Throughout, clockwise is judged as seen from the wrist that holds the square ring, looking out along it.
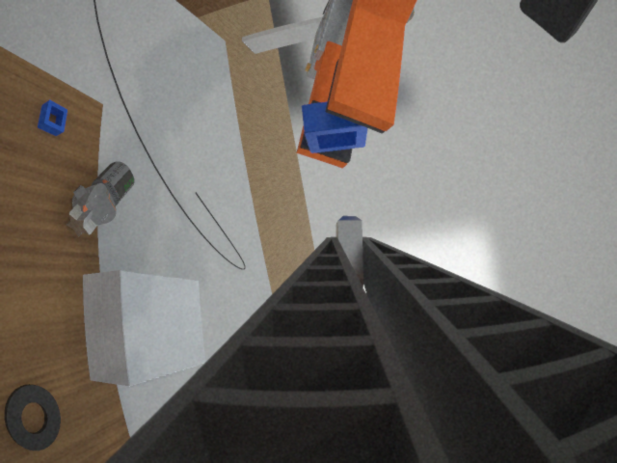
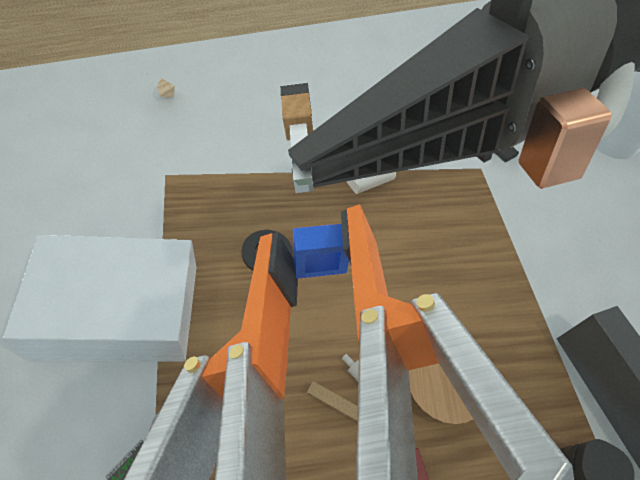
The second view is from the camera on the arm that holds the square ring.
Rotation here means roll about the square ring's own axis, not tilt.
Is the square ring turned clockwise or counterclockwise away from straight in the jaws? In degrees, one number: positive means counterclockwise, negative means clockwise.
-23.7

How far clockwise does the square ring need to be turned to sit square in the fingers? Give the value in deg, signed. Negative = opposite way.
-23.7
